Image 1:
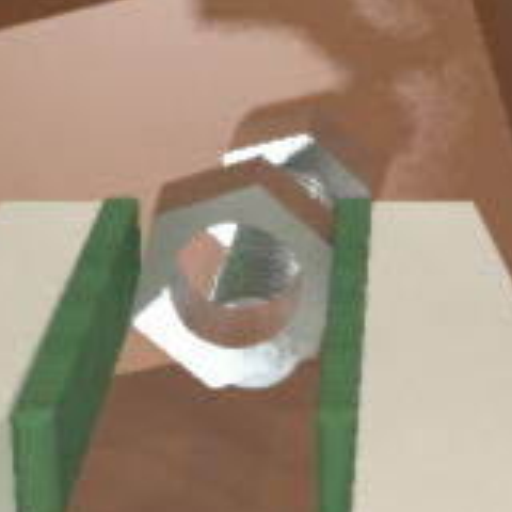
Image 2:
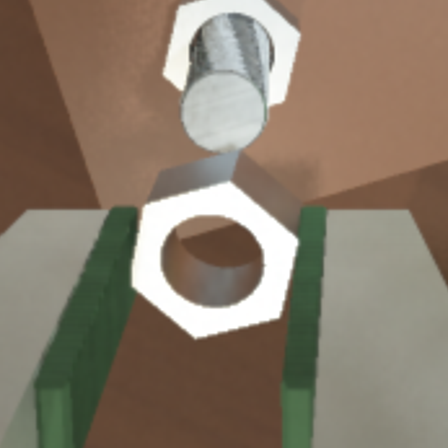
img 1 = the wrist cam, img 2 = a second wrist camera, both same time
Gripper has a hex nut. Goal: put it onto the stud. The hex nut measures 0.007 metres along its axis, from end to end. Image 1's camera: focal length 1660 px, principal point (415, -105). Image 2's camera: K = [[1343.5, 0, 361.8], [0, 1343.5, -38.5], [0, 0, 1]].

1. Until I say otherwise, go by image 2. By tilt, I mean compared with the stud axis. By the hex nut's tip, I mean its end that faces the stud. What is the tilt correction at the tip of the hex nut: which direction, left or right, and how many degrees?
Left, 5°
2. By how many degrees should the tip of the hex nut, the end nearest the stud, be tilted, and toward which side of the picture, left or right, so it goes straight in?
5° to the left
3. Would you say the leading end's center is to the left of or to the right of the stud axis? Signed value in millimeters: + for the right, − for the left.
1.3
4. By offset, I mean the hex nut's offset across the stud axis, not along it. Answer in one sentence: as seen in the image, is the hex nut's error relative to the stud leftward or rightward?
Its error is rightward.
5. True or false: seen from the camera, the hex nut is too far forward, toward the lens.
False
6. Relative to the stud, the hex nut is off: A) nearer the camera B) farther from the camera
B
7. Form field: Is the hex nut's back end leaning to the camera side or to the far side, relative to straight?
The back end leans 8° to the far side.
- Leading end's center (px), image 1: (240, 248)
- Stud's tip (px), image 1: (249, 344)
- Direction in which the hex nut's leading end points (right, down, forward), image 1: [-0.05, -0.17, 0.98]
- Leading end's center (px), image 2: (224, 222)
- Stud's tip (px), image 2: (223, 112)
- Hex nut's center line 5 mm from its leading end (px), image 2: (215, 250)
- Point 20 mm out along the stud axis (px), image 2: (212, 190)
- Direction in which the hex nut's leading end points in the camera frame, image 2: [0.05, -0.29, 0.96]
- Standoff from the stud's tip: 2.4 mm
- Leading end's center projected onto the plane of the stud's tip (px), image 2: (225, 212)
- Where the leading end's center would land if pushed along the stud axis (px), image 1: (245, 232)
